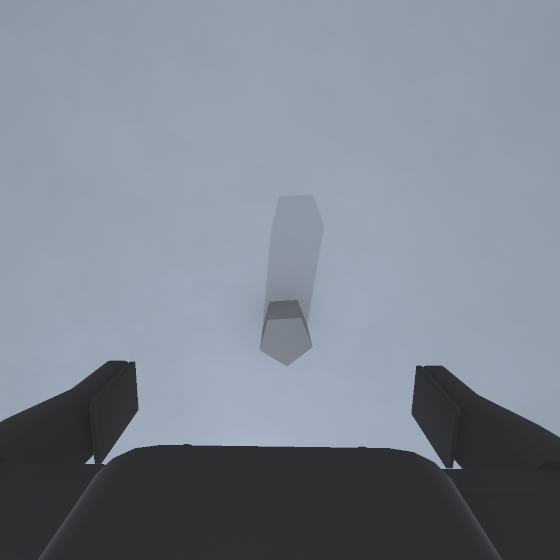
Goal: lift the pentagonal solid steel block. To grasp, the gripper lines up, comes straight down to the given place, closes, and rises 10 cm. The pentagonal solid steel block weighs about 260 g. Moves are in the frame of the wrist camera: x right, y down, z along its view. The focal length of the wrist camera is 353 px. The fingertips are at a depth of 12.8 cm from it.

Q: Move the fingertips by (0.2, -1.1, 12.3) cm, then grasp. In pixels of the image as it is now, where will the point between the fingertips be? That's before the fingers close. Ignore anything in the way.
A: (280, 318)

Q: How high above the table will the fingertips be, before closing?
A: 1.7 cm

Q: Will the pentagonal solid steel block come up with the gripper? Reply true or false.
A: true

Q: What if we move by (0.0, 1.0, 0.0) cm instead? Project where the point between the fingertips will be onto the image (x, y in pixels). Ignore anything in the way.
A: (275, 416)

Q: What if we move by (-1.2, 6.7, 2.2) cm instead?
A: (247, 529)

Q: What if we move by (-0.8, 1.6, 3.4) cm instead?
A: (259, 400)

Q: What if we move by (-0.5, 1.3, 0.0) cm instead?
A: (262, 422)

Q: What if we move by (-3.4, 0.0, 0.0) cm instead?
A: (182, 387)

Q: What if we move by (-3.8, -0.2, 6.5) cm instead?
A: (207, 347)

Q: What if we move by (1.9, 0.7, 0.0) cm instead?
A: (326, 407)
